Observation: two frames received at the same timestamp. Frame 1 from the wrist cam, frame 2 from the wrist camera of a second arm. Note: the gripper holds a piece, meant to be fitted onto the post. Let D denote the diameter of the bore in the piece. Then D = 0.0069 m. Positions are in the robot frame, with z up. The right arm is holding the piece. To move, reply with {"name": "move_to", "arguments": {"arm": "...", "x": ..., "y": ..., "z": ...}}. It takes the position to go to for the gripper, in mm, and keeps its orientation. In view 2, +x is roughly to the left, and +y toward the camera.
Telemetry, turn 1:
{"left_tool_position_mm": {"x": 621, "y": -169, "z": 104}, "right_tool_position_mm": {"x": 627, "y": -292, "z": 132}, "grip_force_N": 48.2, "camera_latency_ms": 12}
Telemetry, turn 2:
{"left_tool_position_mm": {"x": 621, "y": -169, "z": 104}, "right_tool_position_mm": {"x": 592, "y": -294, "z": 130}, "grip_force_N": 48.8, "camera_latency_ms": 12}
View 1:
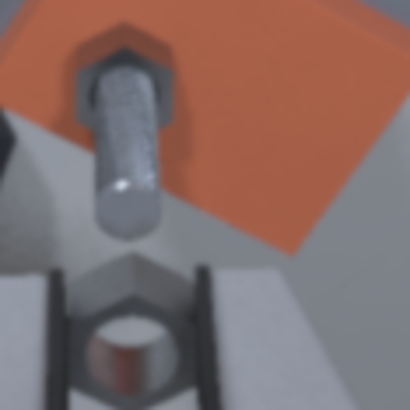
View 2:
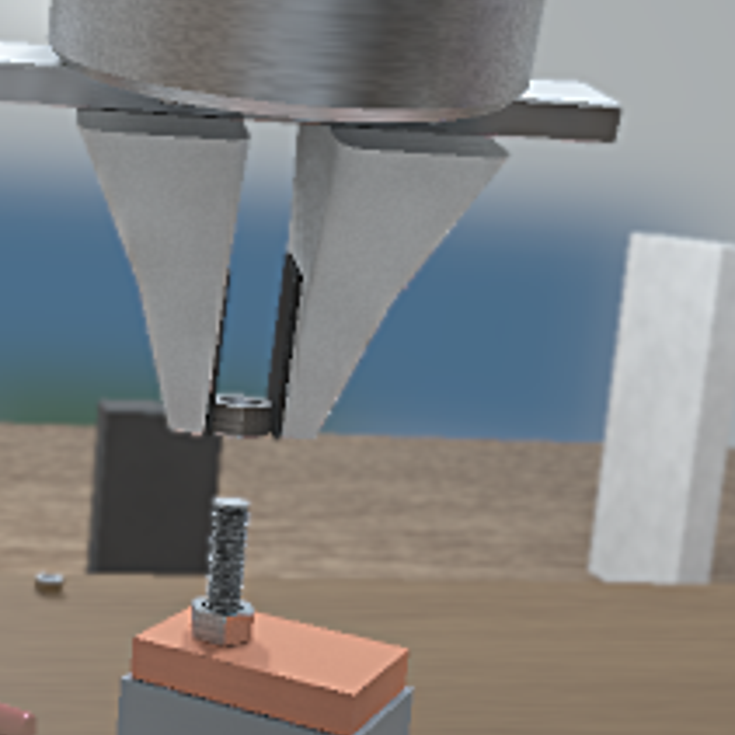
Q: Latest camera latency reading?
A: 12 ms

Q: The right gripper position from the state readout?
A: {"x": 592, "y": -294, "z": 130}

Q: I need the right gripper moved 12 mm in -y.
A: {"name": "move_to", "arguments": {"arm": "right", "x": 592, "y": -306, "z": 130}}
